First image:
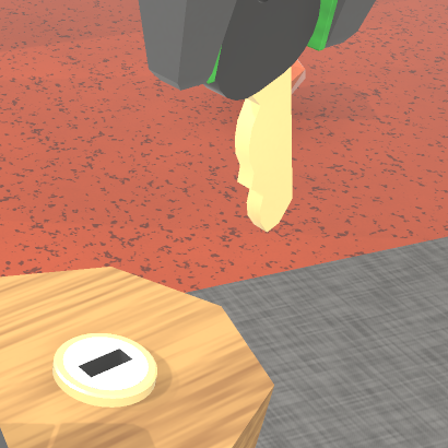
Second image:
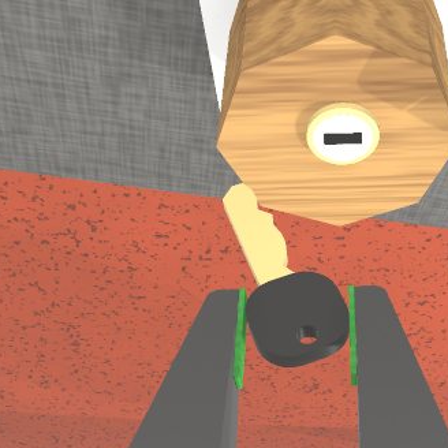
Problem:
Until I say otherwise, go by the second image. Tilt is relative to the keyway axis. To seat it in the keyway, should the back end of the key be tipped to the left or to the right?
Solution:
left

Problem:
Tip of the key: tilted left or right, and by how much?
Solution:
Left by 21°

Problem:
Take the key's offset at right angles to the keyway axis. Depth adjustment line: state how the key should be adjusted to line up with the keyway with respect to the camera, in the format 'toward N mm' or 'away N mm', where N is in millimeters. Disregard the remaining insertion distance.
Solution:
away 5.6 mm

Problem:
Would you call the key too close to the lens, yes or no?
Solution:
Yes

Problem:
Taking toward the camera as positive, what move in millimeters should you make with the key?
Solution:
-5.6 mm

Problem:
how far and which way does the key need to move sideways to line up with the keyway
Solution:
23.3 mm right

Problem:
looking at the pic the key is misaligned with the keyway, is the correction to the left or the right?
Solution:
to the right

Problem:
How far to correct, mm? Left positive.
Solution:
-23.3 mm

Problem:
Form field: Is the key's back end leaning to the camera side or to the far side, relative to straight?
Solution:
The back end leans 3° to the camera side.

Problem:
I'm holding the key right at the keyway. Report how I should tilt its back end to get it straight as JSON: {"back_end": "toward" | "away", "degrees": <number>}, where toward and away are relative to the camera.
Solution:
{"back_end": "away", "degrees": 3}
